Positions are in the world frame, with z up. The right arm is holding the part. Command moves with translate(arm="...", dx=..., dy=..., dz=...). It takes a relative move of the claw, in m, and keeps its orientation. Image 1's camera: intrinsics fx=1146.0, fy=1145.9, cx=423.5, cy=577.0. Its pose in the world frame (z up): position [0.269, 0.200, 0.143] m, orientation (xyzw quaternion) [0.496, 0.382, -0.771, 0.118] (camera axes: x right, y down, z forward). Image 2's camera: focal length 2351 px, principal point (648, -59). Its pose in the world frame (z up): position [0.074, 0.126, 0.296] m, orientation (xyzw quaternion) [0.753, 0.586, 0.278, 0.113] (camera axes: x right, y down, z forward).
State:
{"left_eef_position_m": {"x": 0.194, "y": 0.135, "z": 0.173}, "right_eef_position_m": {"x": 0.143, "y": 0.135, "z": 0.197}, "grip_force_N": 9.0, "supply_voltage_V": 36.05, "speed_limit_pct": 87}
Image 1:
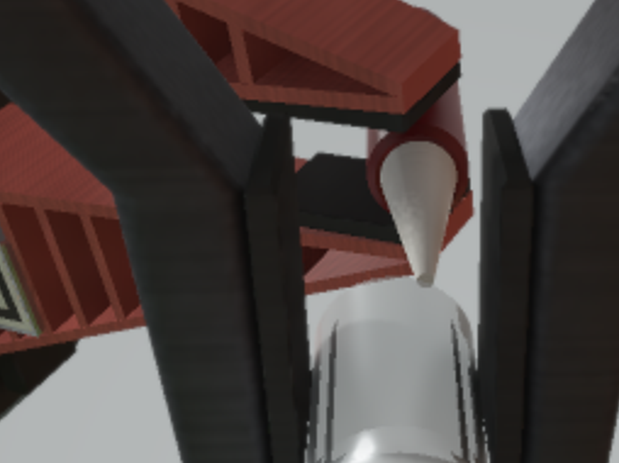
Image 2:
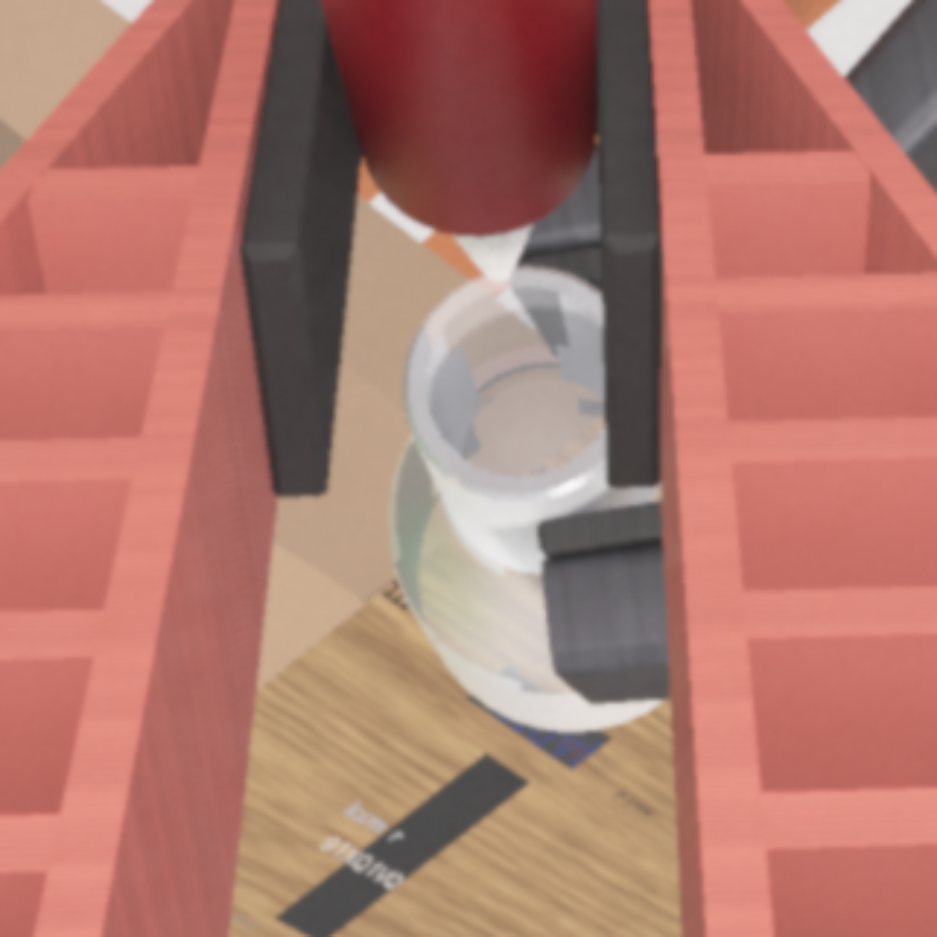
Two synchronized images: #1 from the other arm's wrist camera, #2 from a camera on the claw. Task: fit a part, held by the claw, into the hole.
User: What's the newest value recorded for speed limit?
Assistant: 87%
